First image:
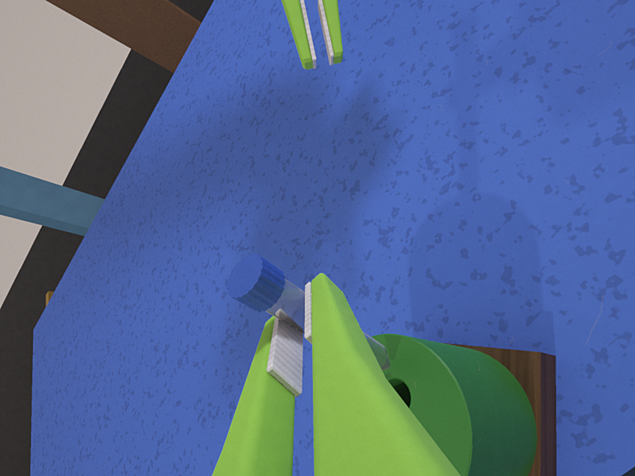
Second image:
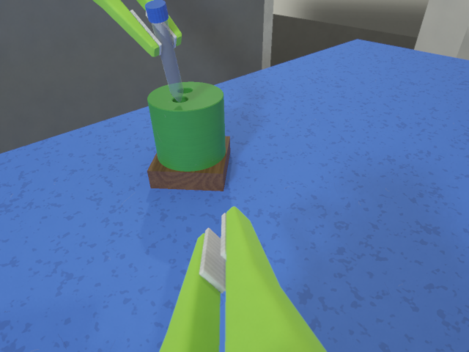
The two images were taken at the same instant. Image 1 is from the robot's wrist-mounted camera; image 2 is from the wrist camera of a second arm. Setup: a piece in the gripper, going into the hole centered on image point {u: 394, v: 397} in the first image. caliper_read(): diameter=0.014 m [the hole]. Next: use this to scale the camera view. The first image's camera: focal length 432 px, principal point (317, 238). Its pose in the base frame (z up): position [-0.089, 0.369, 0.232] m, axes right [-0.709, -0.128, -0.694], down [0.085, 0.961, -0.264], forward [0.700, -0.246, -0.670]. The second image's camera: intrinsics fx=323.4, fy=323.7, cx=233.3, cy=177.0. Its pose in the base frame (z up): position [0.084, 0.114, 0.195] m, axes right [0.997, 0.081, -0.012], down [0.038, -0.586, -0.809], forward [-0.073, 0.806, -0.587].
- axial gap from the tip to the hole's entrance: 3.0 mm
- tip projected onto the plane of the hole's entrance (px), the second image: (179, 104)
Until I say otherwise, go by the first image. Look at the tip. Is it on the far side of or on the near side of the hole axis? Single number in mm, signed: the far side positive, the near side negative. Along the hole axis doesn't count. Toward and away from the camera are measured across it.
1.3
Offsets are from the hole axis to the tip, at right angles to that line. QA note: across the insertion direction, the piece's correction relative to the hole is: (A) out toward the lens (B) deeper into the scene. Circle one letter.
A
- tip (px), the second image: (179, 101)
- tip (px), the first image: (387, 365)
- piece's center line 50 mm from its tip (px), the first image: (309, 316)
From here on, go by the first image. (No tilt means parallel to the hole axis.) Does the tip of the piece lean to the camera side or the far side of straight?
It leans to the far side, by 4°.
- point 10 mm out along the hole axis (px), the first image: (378, 396)
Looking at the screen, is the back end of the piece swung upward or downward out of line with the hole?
upward
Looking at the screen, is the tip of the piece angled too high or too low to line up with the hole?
Too low
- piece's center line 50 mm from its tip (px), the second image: (165, 45)
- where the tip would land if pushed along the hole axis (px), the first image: (392, 366)
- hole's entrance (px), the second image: (180, 99)
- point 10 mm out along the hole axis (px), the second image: (178, 88)
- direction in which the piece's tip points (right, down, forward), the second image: [0.08, 0.64, 0.77]
